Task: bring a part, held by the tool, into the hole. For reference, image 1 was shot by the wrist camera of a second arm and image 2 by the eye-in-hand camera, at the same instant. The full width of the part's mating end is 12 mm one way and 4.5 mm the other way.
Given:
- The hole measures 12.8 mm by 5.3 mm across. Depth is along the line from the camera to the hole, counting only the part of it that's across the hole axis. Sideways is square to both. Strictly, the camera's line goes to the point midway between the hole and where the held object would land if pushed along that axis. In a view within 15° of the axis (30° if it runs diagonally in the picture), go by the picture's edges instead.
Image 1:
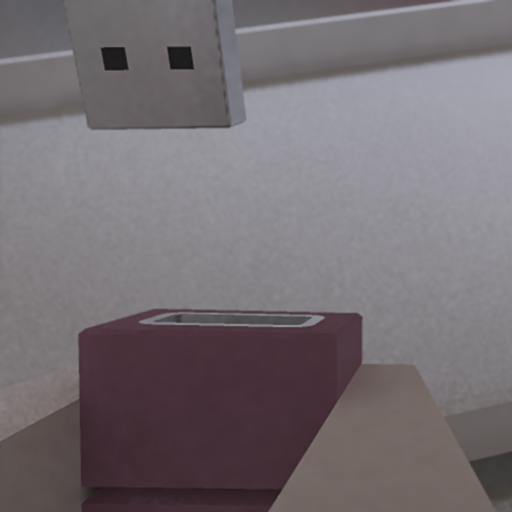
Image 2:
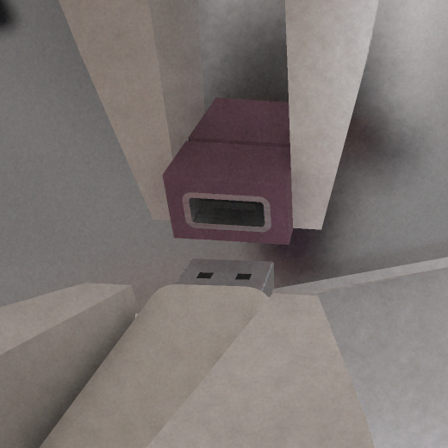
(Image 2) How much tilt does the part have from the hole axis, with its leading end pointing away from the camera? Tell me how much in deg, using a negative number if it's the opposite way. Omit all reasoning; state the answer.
14.2
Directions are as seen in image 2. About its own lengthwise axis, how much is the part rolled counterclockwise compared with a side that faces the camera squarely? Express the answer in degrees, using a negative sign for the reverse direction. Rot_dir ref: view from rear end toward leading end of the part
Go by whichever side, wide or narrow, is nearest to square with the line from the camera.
25.4
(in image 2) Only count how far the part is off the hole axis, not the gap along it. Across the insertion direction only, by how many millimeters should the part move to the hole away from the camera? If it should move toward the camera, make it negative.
+2.8 mm
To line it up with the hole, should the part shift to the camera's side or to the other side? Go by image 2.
the other side
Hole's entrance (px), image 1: (235, 319)
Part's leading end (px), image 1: (170, 126)
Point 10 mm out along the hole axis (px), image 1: (235, 208)
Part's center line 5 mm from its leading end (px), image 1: (160, 66)
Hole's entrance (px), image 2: (227, 212)
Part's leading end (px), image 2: (233, 273)
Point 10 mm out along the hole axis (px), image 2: (211, 247)
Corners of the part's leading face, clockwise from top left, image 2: (191, 258), (274, 260), (274, 287), (193, 285)
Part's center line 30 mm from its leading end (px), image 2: (170, 399)
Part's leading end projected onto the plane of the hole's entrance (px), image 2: (257, 210)
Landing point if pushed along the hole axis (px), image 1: (171, 319)
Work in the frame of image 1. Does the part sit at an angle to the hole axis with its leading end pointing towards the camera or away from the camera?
Away
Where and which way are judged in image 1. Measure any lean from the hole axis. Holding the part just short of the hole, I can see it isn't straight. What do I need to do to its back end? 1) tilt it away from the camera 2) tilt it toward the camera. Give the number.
1
